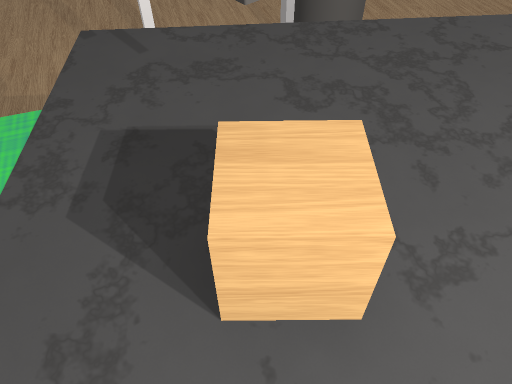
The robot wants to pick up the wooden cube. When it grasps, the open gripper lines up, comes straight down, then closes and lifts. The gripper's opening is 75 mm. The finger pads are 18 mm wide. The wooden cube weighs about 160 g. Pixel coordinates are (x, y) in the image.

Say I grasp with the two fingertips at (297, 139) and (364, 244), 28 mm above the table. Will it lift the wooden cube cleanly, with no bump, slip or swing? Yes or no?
No
